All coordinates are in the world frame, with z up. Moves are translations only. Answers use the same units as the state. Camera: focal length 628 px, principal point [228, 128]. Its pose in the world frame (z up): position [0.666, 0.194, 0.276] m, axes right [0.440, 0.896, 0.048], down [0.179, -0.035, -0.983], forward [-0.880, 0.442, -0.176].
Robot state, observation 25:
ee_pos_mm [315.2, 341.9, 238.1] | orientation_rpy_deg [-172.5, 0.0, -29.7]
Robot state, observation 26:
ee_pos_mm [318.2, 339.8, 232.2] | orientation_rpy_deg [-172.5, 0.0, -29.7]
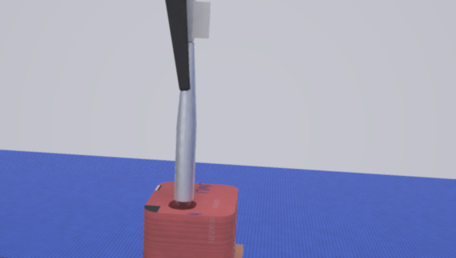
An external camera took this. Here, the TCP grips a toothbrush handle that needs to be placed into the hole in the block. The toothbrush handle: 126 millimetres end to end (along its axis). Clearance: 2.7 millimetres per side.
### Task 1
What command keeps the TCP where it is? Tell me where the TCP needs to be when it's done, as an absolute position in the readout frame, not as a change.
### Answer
[318.2, 339.8, 232.2]

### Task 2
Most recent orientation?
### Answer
[-172.5, 0.0, -29.7]

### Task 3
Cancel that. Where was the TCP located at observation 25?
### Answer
[315.2, 341.9, 238.1]
